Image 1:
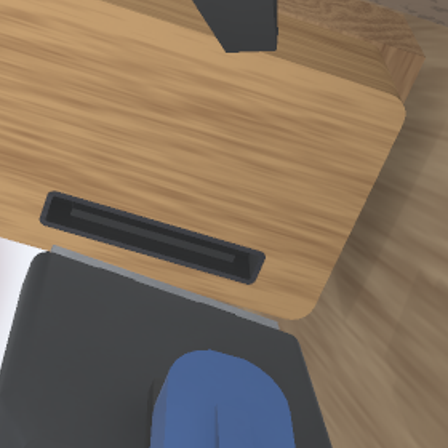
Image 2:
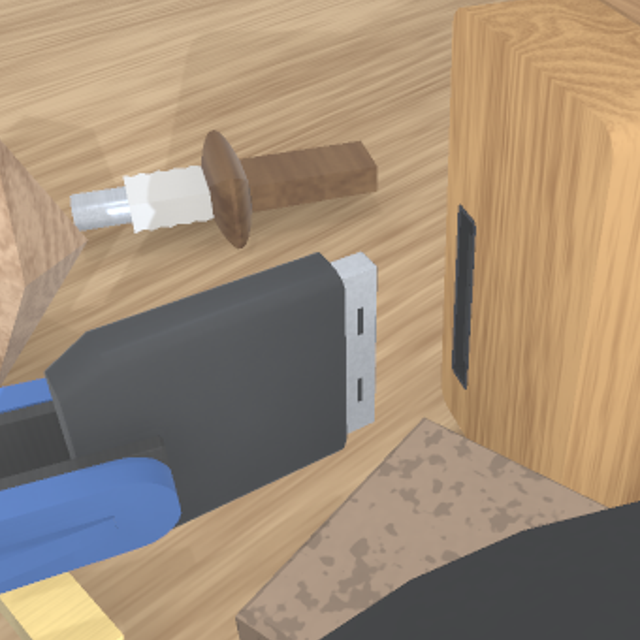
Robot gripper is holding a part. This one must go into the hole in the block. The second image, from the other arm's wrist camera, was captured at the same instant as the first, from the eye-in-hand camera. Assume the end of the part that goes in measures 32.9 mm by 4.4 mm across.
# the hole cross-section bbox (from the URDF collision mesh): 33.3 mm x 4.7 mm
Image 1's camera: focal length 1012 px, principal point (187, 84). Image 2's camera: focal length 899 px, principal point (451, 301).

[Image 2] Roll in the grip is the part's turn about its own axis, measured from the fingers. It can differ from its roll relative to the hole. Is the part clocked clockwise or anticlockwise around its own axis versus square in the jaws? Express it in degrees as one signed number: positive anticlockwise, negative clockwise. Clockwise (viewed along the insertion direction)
-3
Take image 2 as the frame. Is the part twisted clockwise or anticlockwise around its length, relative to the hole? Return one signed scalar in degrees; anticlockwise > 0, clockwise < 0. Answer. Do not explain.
-3
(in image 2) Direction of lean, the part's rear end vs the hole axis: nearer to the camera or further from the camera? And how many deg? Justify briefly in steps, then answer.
If it were straight, the part would be seen about 76° from end-on
It's seen about 67° from end-on
Its rear end leans 76 - 67 = 9° nearer to the camera, so its leading end points further from the camera
Answer: nearer, 9°
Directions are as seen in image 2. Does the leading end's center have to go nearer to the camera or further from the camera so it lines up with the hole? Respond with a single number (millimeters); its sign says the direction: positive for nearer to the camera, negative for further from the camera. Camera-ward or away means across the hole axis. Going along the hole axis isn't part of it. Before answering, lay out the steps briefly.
Image 2: leading end at (369, 341), hole at (463, 302)
Image 1: leading end at (161, 296), hole at (153, 238)
Let g be the gap along the axis, d the offset away from image 2's camera, and s the offset downward in image 2
s ≈ 2.4 mm
In image 2 it looks 15.8 mm out along the axis: 0.94 g + 0.35 d = 15.8
In image 1 it looks 7.8 mm out along the axis: 0.55 g + 0.74 d - 0.38 s = 7.8
Solving: g = 17.2 mm, d = -1.0 mm
Answer: -1.0
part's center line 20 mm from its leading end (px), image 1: (164, 371)
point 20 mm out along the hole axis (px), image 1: (147, 320)
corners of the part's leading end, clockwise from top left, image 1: (53, 243), (277, 321), (265, 347), (42, 271)
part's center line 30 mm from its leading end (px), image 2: (187, 416)
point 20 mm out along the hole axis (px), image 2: (347, 331)
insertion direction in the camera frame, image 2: [0.91, -0.23, 0.34]
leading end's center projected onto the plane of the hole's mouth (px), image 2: (468, 316)
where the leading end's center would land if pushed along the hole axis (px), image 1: (164, 228)
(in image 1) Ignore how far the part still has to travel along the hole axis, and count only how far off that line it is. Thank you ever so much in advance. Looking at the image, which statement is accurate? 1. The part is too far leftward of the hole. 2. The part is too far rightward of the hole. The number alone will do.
2
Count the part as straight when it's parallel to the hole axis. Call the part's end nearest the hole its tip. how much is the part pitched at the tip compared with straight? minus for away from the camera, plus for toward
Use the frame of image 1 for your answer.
-11°
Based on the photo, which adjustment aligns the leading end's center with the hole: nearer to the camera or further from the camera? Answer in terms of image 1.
further
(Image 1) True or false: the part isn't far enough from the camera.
True
